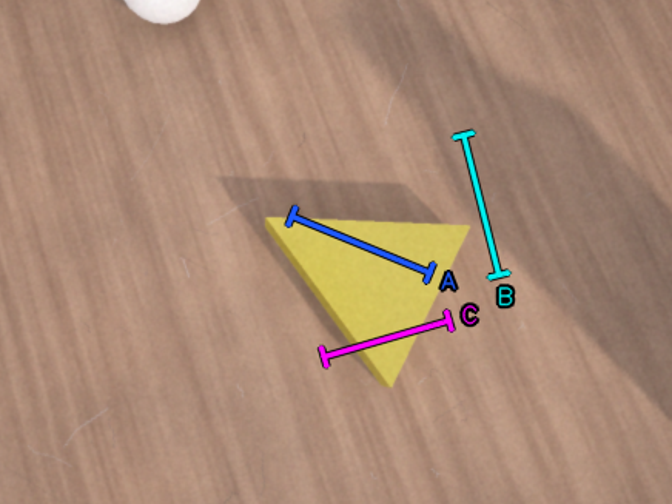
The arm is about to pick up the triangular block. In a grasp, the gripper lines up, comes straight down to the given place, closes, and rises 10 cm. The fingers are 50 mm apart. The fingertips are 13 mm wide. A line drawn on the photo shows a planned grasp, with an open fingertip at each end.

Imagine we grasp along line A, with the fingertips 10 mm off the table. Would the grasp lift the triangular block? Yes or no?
No
